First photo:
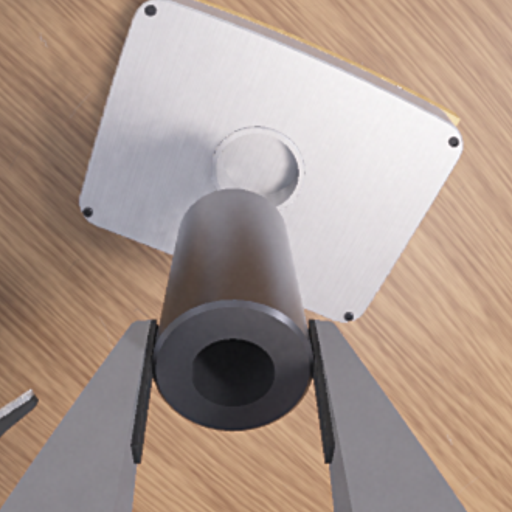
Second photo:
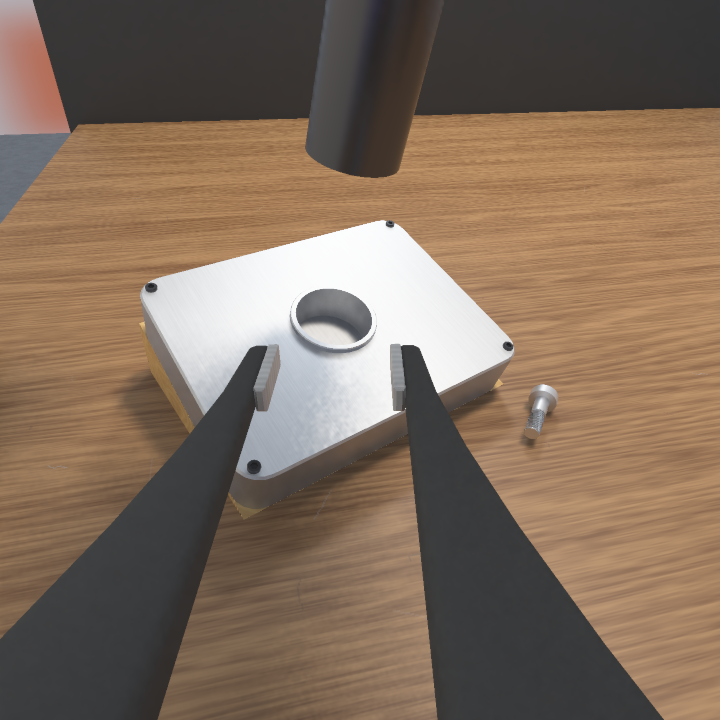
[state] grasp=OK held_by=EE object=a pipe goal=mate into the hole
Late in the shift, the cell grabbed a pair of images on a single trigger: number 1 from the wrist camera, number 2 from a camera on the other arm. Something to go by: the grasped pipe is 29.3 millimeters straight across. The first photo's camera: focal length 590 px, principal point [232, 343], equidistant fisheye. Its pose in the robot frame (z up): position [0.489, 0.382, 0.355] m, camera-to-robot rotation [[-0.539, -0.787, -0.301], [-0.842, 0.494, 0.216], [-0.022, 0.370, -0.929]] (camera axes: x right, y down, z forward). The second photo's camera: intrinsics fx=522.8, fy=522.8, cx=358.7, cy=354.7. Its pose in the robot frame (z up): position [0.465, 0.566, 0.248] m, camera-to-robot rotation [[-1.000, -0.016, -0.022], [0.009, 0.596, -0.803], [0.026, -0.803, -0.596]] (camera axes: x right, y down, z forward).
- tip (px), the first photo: [232, 240]
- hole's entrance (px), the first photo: [257, 172]
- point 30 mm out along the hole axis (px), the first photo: [248, 205]
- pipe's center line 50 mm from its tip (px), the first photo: [232, 345]
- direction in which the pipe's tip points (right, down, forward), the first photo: [0.00, -0.55, 0.83]
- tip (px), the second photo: [353, 155]
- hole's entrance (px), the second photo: [334, 315]
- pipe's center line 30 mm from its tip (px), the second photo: [375, 45]
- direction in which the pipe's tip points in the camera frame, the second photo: [-0.21, 0.73, 0.65]
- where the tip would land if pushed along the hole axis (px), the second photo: [322, 308]
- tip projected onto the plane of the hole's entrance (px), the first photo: [256, 158]

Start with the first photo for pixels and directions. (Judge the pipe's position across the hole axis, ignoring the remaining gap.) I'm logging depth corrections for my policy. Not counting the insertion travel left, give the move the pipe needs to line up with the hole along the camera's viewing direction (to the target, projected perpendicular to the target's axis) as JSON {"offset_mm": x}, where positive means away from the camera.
{"offset_mm": 5.5}

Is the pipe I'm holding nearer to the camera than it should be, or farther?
It's nearer than it should be.

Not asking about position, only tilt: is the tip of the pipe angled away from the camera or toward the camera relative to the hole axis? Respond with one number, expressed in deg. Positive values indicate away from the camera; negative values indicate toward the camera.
6

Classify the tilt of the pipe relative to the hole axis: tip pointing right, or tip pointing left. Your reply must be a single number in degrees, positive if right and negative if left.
-6

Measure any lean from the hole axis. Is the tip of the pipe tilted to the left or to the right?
The tip is tilted to the left.

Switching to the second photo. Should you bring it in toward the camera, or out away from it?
In toward the camera

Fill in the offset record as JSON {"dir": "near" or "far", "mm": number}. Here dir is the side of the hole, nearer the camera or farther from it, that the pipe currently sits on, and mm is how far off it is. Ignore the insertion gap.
{"dir": "far", "mm": 2.4}
